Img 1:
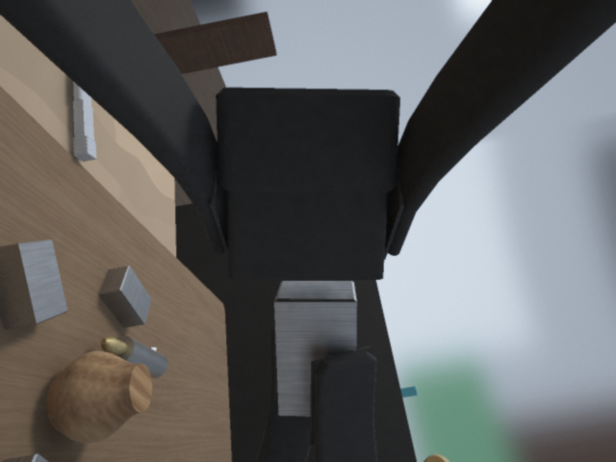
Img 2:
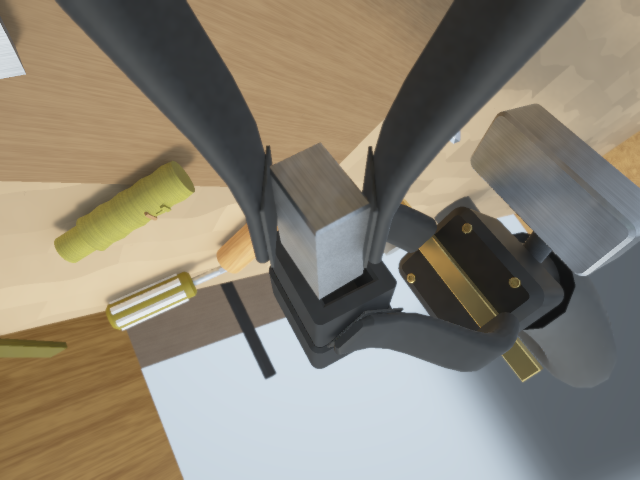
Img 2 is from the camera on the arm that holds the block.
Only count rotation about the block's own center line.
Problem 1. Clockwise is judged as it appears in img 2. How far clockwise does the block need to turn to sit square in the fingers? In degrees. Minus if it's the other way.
+32
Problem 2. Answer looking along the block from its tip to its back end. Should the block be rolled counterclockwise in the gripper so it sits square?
Yes
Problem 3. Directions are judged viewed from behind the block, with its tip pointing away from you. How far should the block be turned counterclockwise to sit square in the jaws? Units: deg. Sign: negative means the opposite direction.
-32
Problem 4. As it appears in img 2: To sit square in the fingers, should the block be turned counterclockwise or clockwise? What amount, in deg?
32° clockwise
